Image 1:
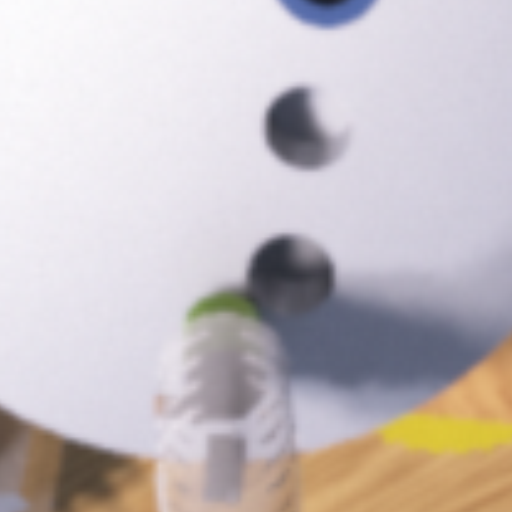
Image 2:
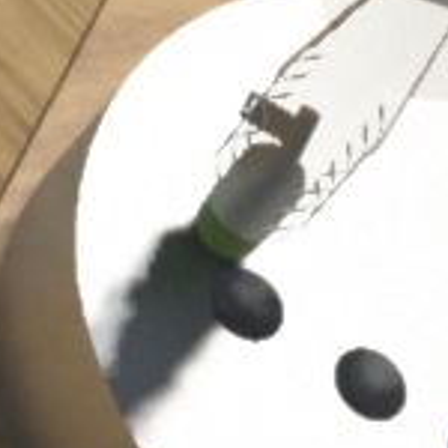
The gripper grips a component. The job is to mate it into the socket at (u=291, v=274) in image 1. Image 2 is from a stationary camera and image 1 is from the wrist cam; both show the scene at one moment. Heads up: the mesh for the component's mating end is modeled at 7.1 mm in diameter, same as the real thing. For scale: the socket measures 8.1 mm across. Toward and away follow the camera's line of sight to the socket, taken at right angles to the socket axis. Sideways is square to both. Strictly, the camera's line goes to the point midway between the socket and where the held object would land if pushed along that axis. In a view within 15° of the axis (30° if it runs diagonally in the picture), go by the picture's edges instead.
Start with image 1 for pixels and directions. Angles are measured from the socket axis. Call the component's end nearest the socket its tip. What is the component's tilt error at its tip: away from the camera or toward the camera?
The tip is off by 3.0° toward the camera.

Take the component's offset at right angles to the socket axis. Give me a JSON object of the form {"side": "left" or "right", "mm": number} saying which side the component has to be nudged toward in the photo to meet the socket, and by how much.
{"side": "right", "mm": 5.6}

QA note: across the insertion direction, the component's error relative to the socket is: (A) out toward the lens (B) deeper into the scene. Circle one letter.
B

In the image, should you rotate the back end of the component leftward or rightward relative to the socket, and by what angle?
Leftward, 6.0°

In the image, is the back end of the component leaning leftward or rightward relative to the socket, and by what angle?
Rightward, 6.0°

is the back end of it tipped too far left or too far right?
right
